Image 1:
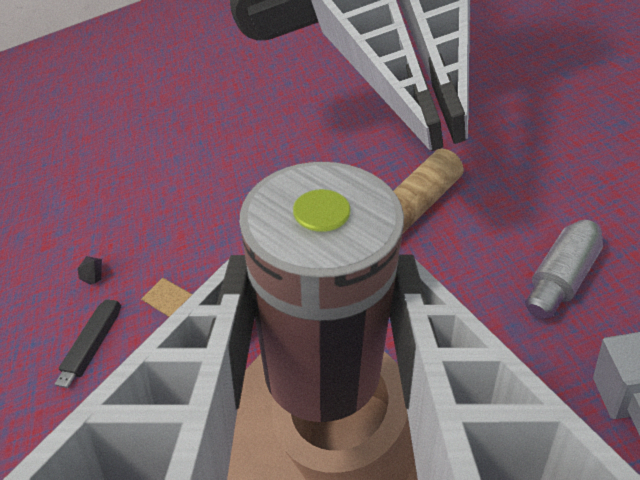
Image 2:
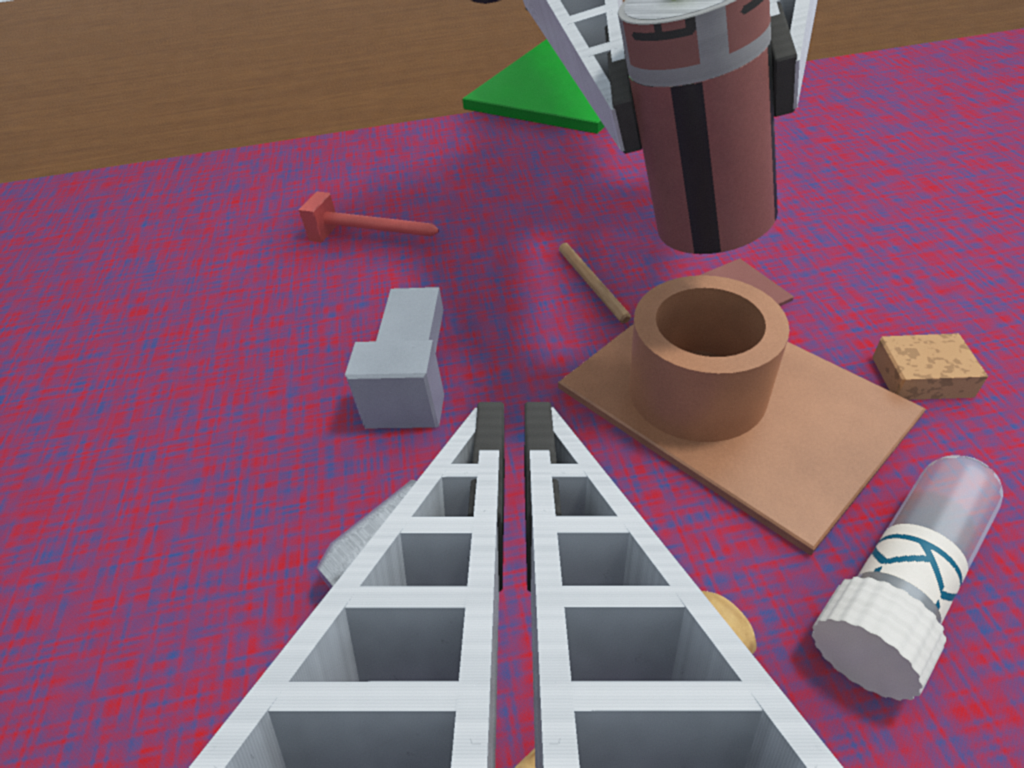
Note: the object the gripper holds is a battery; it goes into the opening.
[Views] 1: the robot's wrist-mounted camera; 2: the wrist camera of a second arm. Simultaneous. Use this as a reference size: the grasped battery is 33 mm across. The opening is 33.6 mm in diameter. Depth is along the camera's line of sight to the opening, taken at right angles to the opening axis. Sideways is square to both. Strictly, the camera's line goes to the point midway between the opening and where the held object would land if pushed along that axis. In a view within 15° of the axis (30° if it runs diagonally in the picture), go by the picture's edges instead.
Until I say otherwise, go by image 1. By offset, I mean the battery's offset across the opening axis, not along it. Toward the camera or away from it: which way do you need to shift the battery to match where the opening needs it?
Away

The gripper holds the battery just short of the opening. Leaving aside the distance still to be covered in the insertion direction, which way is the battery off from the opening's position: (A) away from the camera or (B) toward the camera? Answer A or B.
B

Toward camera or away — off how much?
6.3 mm toward the camera.

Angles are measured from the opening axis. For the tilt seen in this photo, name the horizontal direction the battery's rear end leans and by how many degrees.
Right, 12°

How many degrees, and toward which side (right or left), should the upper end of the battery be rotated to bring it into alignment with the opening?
12° to the left

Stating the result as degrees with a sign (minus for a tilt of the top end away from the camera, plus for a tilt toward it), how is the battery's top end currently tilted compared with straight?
+5°

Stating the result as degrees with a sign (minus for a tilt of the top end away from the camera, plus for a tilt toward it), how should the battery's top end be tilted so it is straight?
-5°

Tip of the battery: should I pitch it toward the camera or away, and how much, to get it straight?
Toward, 5°
